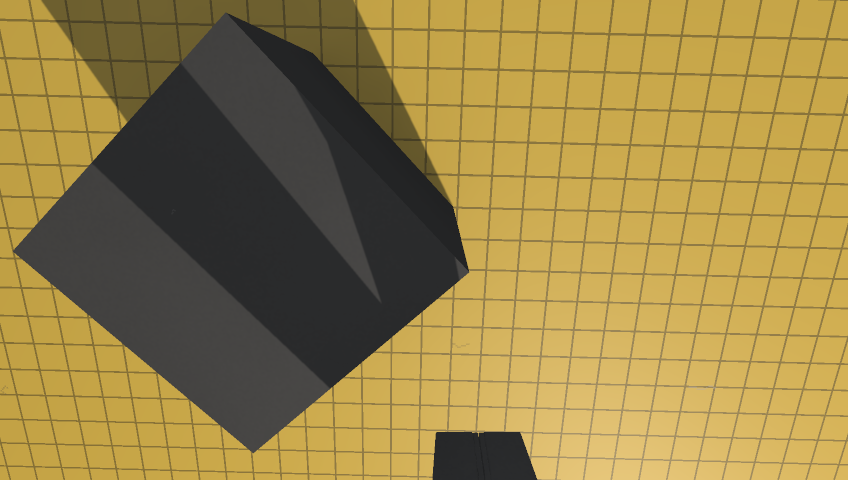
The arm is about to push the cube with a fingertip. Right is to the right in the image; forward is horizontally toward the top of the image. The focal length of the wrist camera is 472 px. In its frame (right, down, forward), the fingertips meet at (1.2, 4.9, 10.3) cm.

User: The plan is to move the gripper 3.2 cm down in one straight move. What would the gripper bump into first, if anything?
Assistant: Nothing
